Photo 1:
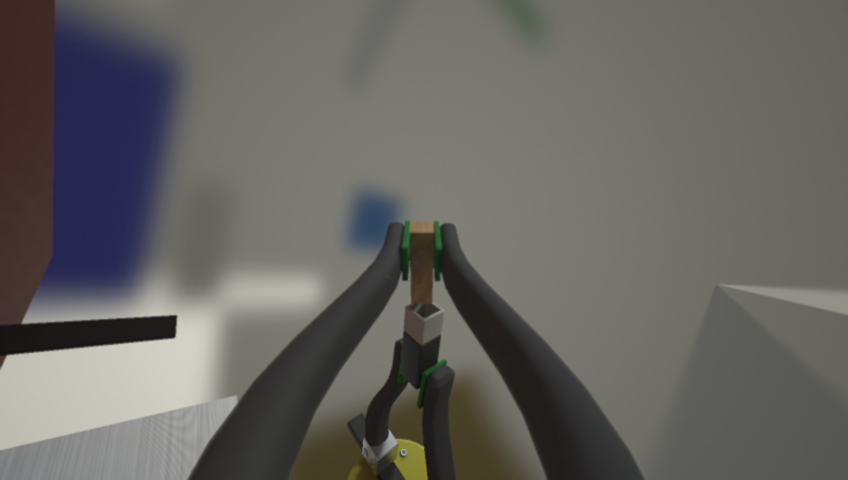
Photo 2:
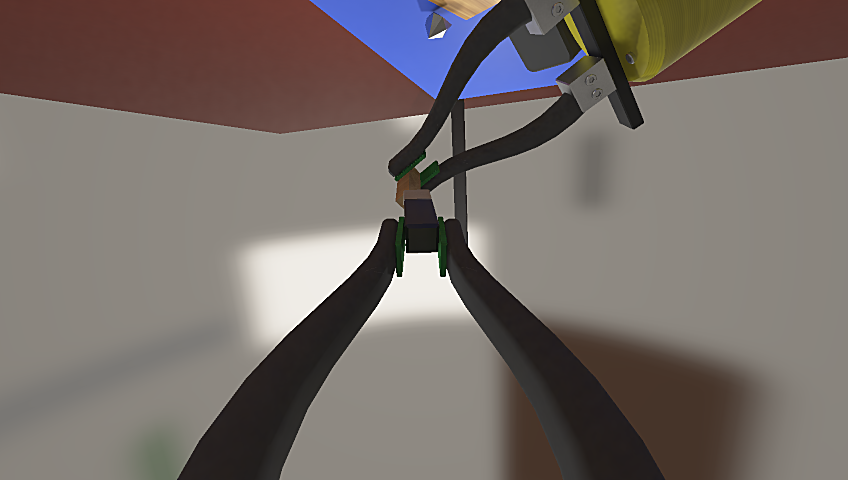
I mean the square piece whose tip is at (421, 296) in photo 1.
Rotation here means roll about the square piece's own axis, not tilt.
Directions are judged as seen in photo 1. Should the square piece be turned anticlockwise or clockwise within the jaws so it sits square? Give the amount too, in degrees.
0°
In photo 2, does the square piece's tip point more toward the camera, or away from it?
Toward
